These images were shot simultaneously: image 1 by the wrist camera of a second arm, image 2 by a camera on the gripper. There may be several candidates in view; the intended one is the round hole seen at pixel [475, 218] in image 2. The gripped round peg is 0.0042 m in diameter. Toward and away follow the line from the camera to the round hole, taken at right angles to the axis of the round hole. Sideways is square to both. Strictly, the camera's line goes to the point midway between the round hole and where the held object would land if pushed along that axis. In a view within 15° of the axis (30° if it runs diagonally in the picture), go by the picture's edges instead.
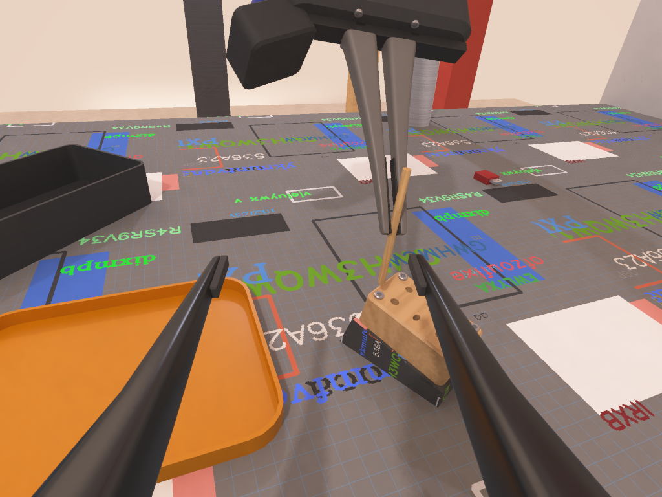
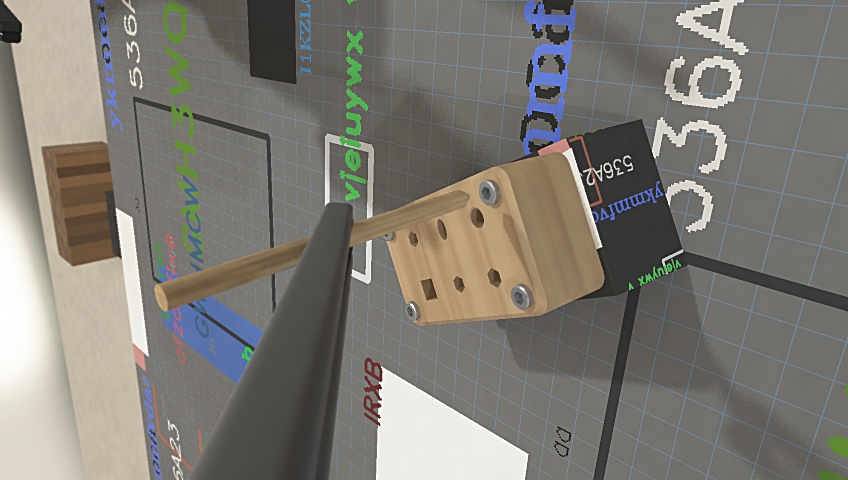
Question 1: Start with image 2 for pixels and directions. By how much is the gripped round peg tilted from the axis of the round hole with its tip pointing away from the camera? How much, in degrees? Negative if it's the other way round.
+8.9
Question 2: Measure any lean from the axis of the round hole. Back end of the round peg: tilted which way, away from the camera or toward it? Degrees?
Toward the camera, 8.9°
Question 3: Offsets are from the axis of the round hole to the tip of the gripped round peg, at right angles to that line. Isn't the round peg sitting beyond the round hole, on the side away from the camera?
No
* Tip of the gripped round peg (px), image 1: (380, 284)
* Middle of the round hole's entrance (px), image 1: (395, 301)
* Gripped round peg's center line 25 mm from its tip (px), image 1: (389, 248)
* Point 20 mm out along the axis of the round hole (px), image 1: (405, 277)
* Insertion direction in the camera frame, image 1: [-0.20, 0.75, 0.63]
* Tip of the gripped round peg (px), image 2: (467, 196)
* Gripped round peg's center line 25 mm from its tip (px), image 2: (385, 223)
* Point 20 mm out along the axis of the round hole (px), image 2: (410, 238)
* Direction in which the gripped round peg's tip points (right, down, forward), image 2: [0.70, -0.26, 0.67]
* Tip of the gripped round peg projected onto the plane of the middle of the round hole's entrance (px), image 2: (494, 189)
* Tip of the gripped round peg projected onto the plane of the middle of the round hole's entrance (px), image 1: (376, 295)
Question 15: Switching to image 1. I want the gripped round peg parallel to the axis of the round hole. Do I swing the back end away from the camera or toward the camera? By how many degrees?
5.6° toward
